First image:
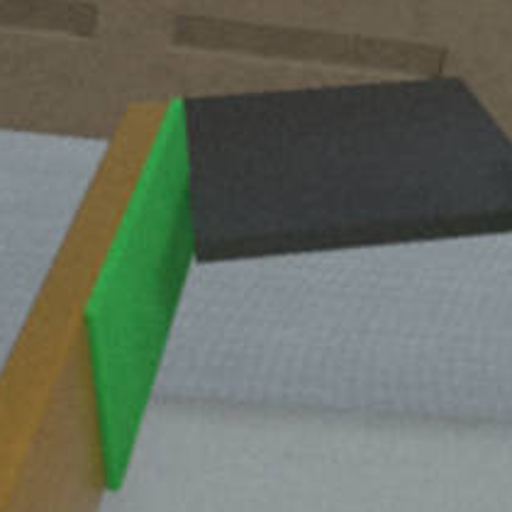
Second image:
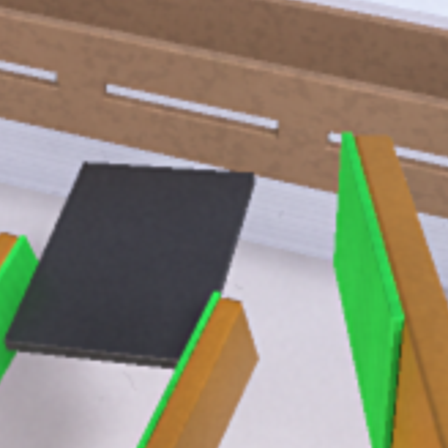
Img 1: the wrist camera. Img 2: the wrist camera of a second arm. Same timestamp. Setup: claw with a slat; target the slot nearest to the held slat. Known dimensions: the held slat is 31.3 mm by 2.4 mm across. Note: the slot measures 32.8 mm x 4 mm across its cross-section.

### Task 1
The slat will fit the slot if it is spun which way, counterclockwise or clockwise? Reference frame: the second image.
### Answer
clockwise
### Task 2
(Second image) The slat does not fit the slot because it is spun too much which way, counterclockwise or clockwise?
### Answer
counterclockwise
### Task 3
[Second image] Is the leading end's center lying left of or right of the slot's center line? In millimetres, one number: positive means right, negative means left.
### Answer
0
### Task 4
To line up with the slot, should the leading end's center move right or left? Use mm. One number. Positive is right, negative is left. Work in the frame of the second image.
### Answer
0
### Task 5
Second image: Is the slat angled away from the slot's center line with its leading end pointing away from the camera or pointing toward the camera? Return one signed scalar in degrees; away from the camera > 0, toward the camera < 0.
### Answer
7
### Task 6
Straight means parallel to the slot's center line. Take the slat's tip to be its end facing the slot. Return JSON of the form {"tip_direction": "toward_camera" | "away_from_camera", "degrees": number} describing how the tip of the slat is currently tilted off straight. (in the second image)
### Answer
{"tip_direction": "away_from_camera", "degrees": 7}
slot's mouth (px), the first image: [310, 49]
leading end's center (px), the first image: [322, 97]
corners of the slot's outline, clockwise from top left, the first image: [175, 17], [445, 50], [440, 80], [171, 48]
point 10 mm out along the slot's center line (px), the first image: [316, 80]
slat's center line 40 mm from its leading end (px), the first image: [379, 227]
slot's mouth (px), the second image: [188, 110]
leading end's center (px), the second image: [168, 171]
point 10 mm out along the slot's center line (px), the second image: [173, 151]
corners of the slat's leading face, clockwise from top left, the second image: [83, 160], [254, 171], [255, 181], [86, 170]
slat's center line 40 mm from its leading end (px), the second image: [101, 349]
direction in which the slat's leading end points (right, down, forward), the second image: [0.26, -0.65, 0.72]
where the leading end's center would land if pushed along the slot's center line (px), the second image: [190, 111]
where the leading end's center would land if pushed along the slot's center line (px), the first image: [313, 50]
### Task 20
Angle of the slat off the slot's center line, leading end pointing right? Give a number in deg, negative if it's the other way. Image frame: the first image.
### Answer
-4
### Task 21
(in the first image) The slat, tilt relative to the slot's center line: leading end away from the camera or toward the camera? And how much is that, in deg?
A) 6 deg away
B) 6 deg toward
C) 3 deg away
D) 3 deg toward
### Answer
A
